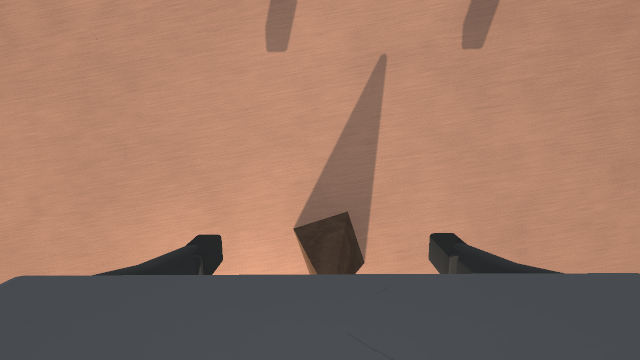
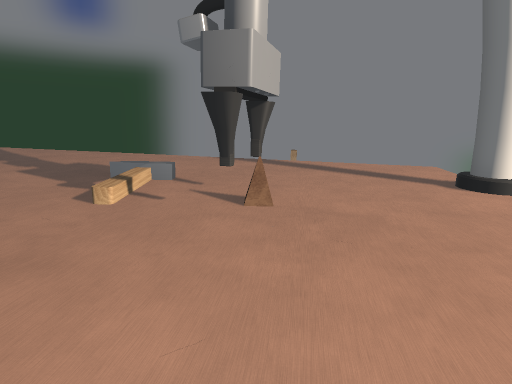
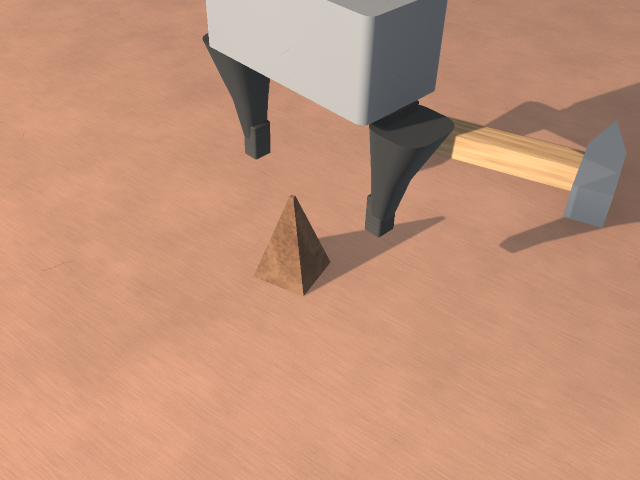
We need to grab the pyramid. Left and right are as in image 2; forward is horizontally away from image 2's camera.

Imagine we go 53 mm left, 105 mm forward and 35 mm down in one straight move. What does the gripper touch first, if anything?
Nothing
